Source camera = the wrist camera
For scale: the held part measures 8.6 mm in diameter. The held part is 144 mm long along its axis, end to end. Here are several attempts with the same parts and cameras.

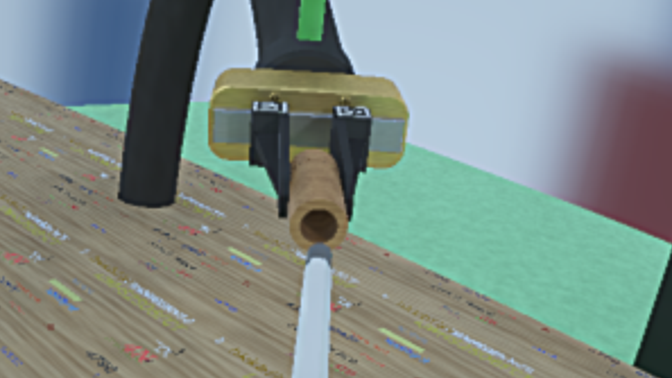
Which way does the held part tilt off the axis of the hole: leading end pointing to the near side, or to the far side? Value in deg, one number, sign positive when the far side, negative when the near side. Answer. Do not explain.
7.0
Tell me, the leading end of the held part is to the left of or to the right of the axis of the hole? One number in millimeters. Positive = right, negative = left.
-0.8
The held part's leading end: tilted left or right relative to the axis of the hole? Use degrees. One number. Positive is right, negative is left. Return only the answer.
3.5
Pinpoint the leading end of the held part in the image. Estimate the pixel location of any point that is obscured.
(319, 254)
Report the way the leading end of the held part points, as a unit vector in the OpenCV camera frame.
[-0.02, -0.41, 0.91]

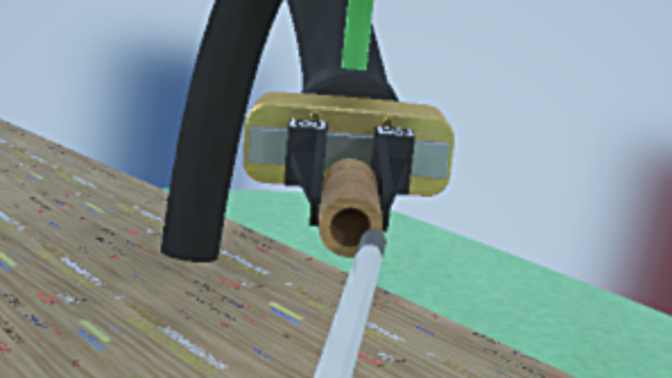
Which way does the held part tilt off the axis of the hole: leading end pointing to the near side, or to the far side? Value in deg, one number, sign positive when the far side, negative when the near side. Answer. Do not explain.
-1.8
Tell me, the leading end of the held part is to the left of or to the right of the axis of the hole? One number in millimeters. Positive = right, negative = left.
7.5
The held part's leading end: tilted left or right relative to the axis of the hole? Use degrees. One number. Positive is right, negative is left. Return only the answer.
8.2
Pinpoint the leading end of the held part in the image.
(374, 240)
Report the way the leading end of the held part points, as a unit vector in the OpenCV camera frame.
[0.12, -0.45, 0.89]

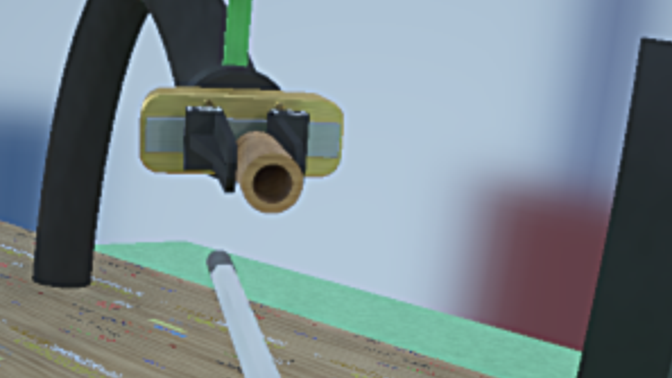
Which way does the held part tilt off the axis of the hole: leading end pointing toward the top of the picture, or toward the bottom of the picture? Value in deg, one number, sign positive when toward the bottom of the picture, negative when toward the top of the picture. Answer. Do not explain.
-2.9
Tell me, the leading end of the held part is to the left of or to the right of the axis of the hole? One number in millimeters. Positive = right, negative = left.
-20.3
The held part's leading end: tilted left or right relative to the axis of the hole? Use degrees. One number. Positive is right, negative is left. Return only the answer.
-3.2
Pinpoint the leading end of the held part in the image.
(218, 260)
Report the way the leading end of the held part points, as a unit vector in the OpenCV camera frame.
[-0.28, -0.39, 0.88]

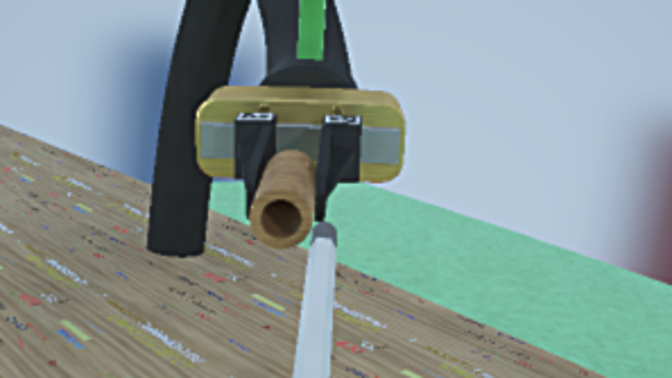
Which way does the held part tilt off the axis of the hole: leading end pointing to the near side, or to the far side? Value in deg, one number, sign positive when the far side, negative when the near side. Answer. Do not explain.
-2.6
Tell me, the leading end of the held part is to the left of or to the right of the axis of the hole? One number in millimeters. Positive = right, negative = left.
15.1
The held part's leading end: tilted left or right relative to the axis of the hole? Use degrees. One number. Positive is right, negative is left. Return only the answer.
0.1
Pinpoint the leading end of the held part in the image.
(324, 232)
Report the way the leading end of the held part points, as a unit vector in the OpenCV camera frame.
[-0.01, -0.47, 0.88]

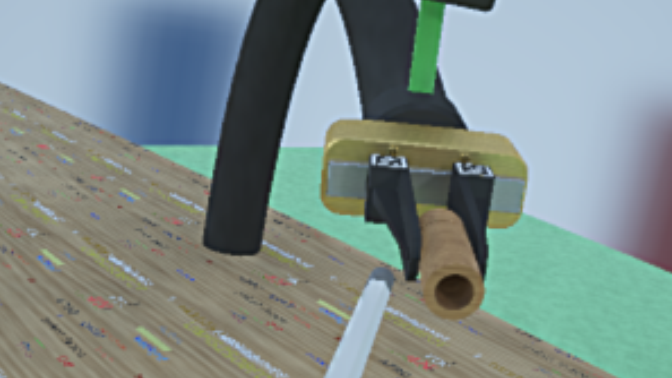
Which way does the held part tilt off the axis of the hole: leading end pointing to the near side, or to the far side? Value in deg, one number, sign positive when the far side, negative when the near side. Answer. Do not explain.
8.6
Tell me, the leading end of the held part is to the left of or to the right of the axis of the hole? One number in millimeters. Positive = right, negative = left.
-23.4
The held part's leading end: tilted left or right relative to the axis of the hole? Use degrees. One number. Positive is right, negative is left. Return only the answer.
7.5
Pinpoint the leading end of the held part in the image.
(382, 278)
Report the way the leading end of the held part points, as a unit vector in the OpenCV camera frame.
[0.14, -0.35, 0.93]

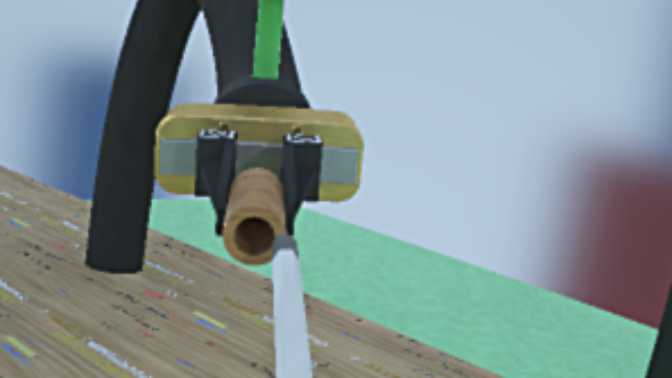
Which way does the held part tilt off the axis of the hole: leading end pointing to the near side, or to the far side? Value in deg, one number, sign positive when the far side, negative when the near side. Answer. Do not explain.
-1.8
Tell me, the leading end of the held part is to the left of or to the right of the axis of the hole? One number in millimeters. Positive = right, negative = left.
10.3
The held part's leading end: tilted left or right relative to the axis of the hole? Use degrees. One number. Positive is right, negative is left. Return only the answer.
-0.4
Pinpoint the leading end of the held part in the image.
(284, 245)
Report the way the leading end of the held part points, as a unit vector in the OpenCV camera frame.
[-0.11, -0.43, 0.89]

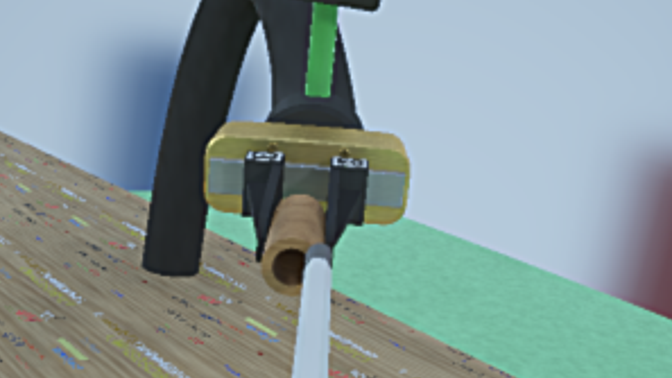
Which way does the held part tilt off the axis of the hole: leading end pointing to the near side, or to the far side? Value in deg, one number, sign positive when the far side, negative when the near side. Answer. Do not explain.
0.0
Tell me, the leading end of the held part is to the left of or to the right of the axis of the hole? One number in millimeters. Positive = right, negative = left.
8.8
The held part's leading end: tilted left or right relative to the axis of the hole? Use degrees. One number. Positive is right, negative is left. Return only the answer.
0.0
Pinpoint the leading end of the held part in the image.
(319, 254)
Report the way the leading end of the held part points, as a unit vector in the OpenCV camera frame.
[-0.02, -0.41, 0.91]

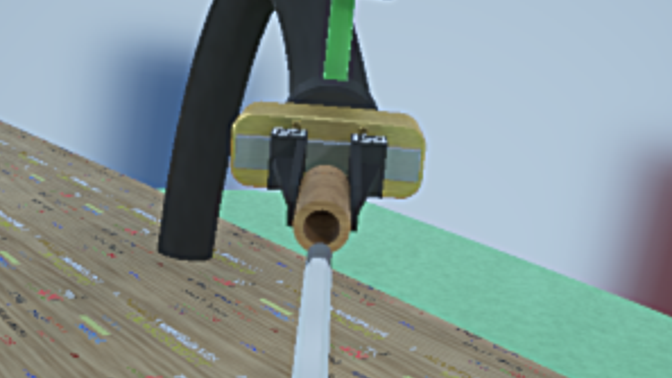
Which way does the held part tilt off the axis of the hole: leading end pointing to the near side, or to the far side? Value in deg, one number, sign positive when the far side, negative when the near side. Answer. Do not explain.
0.0
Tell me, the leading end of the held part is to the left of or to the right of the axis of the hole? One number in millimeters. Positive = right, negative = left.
0.0
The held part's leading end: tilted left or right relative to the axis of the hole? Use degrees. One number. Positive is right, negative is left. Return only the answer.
0.0
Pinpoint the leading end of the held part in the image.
(319, 254)
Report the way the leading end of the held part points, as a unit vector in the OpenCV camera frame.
[-0.02, -0.41, 0.91]
